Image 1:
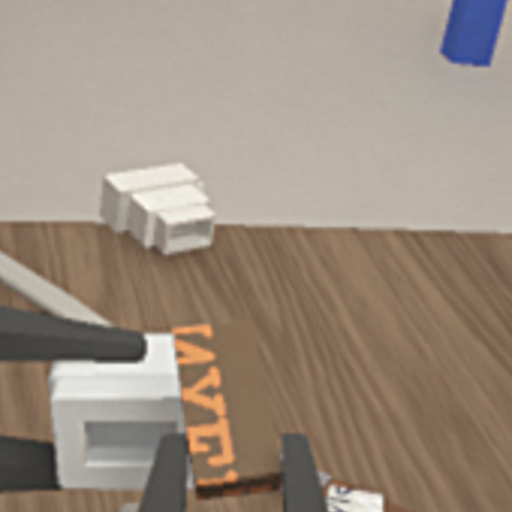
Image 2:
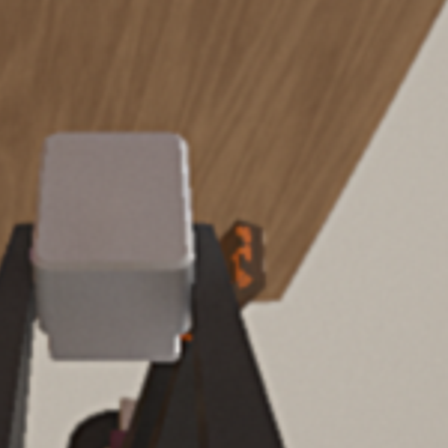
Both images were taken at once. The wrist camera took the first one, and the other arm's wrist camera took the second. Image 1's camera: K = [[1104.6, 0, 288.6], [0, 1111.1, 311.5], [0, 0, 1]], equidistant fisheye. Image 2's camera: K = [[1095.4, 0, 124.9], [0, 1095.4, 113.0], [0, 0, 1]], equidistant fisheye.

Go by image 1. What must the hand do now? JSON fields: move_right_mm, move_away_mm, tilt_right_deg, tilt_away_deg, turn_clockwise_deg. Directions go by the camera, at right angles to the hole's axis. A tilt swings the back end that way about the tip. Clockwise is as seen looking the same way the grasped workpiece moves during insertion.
{"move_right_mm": -13.3, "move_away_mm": 27.6, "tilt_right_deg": -11, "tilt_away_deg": -25, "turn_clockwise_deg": 0}
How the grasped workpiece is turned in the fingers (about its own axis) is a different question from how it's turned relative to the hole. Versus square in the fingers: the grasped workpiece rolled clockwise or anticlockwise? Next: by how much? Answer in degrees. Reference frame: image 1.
2° clockwise
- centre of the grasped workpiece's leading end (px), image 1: [212, 332]
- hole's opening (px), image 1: [129, 444]
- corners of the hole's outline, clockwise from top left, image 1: [83, 424], [173, 424], [175, 463], [87, 463]
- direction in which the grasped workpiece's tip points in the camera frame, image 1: [-0.17, -0.77, 0.61]
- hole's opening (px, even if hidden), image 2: [114, 297]
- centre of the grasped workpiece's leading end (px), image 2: [253, 250]
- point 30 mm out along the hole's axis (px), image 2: [115, 404]
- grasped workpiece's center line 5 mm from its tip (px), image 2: [239, 265]
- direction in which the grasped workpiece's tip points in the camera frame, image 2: [0.44, -0.63, -0.64]
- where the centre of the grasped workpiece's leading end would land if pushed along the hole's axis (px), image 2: [255, 232]
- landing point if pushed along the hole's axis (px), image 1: [213, 321]
